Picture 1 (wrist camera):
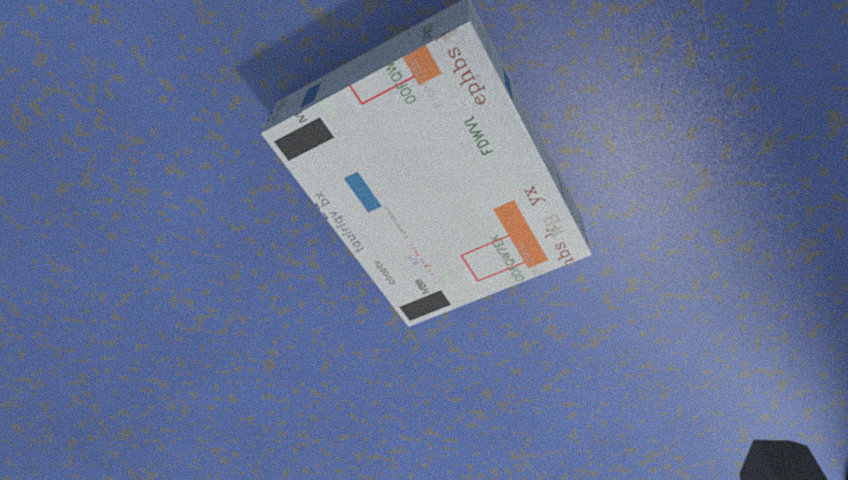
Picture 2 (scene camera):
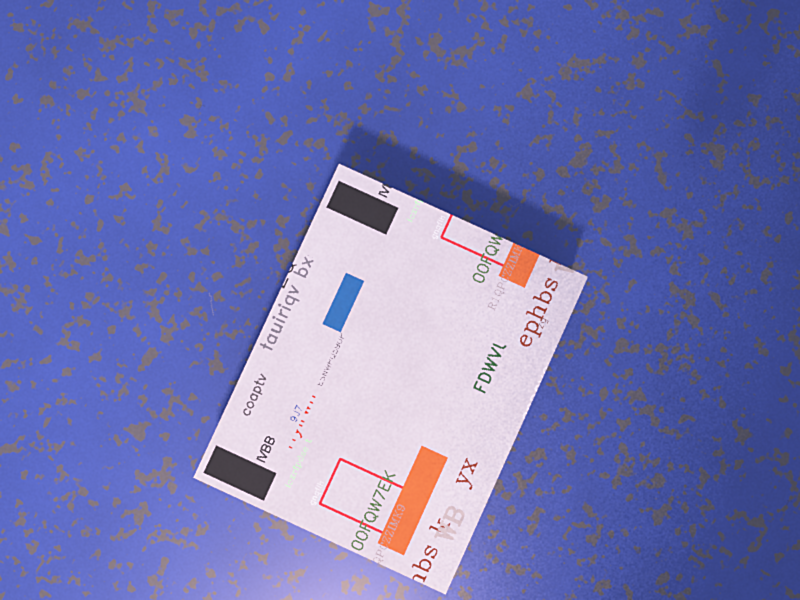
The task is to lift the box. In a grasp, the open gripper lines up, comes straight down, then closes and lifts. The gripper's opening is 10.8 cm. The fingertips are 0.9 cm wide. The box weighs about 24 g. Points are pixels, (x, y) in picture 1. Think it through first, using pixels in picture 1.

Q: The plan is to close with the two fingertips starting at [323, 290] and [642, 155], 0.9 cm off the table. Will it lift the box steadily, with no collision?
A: Way in: clear.
The fingers overlap it by 1.1 cm from their tips.
Width at the pads: 6.1 cm
Once gripped, the pads press on it head-on.
Weight: about 24 g
Center of mass: [435, 178], 2.1 cm horizontally from the middle of where it's gripped
The pads can hold that.
Answer: Yes.
